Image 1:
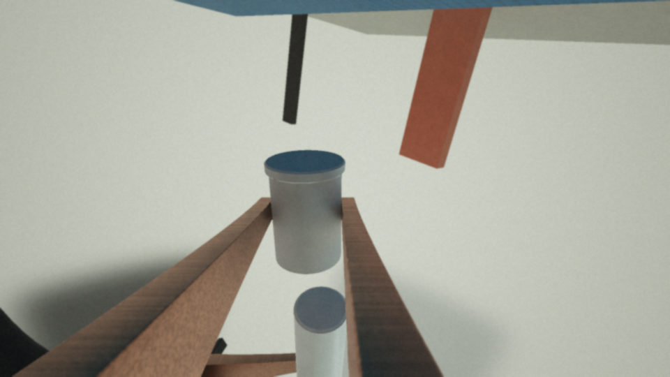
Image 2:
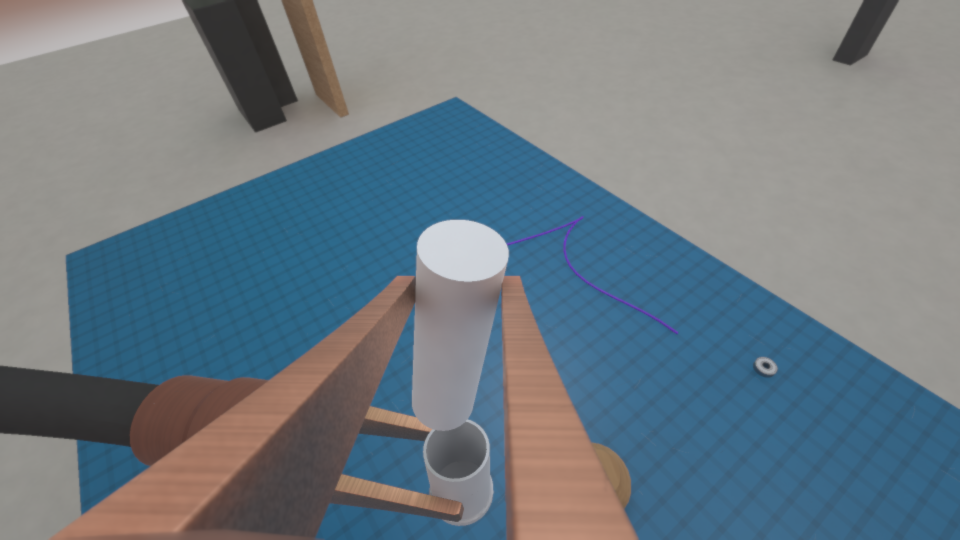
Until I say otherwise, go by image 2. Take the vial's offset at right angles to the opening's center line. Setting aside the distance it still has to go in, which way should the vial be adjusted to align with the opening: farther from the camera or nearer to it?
Nearer

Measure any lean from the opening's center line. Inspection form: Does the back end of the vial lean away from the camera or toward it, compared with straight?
The back end leans 6° toward the camera.

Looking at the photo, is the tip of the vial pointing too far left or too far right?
It's pointing too far left.

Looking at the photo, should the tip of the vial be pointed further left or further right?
It should be pointed further right.

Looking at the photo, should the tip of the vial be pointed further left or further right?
It should be pointed further right.

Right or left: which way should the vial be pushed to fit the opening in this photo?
It should be pushed to the right.

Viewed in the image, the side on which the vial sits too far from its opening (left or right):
Left
